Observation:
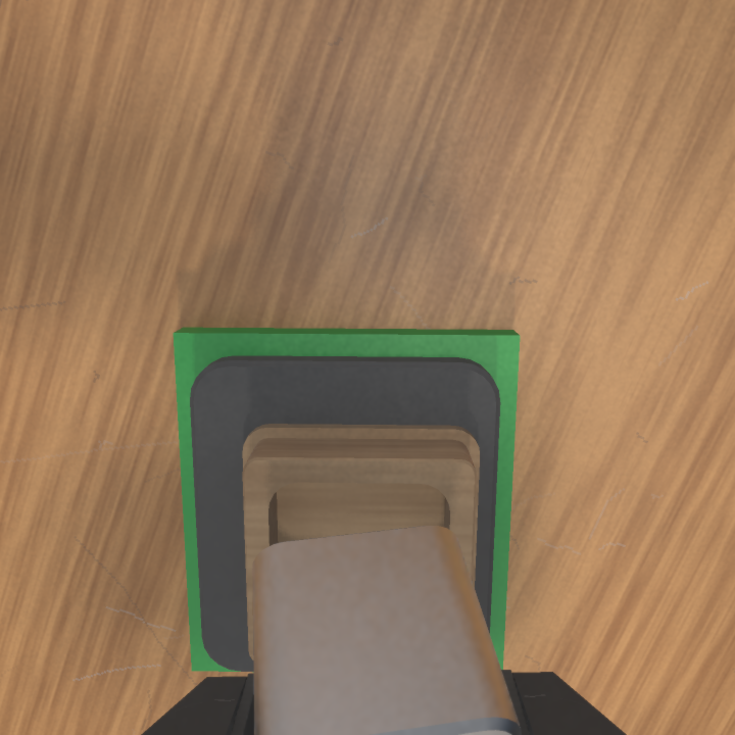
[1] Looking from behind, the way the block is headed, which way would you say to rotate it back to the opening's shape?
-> Clockwise.
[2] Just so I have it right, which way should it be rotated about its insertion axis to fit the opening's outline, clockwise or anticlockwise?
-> Clockwise
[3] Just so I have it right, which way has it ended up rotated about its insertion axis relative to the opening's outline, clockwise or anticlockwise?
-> Anticlockwise
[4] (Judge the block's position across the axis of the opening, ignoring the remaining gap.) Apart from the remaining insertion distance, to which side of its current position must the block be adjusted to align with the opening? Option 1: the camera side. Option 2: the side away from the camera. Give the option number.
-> 2
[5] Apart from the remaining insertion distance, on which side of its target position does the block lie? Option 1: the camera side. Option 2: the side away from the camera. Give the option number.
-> 1
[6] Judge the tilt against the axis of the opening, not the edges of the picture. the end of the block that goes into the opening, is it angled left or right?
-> left
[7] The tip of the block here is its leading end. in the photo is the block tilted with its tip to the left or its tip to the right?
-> left
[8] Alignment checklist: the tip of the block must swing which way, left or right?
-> right
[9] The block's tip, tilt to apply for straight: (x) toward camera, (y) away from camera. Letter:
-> y
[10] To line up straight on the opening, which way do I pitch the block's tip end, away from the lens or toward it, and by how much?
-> Away from the lens, 21.2°
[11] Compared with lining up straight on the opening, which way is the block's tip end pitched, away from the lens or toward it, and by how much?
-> Toward the lens, 21.2°
